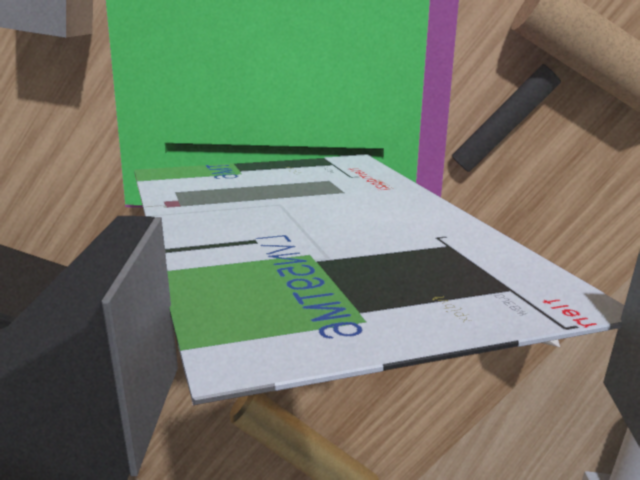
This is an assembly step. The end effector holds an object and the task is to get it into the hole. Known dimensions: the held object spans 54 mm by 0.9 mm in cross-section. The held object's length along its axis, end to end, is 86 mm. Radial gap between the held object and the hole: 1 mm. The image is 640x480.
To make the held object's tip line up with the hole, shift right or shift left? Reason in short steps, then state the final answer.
Tip at (257, 163), hole at (274, 151)
Gap along the axis ≈ 18.2 mm
Pushed straight in, it lands at (266, 146)
Its miss has a component of 7.3 px left
Scale that way ≈ 3.91 px/mm
Offset = 7.3 / 3.91 = 1.9 mm
Answer: right

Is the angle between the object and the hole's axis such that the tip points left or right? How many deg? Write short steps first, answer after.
Tip at (257, 163)
50 mm back along its center line: (332, 239)
If it were straight, that would be at (216, 244)
The difference has a component of 114.4 px right
At about 6.43 px/mm, that's 114.4 / 6.43 = 17.8 mm
Its rear end leans asin(17.8 / 50) = 21° that way, so its tip points left
Answer: 21° left

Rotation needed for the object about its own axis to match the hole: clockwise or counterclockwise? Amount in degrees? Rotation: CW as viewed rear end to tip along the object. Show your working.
Across its tip, its midline runs from (141, 171) to (361, 157)
Matched to the hole, that would run from (141, 171) to (361, 156)
So it's rolled about 0°
Answer: 0°

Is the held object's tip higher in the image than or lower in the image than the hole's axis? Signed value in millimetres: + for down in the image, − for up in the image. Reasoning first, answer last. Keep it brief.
Tip at (257, 163), hole at (274, 151)
Gap along the axis ≈ 18.2 mm
Pushed straight in, it lands at (266, 146)
Its miss has a component of 4.9 px up in the image
Scale that way ≈ 3.86 px/mm
Offset = 4.9 / 3.86 = 1.3 mm
Answer: -1.3

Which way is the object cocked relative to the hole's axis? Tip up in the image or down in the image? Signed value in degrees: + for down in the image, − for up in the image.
0

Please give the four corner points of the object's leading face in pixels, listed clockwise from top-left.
(140, 169), (361, 155), (361, 158), (141, 173)

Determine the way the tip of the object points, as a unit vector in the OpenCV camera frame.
[-0.33, -0.34, 0.88]

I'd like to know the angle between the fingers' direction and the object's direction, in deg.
22

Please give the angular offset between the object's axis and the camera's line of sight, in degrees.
19

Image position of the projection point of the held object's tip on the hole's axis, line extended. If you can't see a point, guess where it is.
(265, 169)
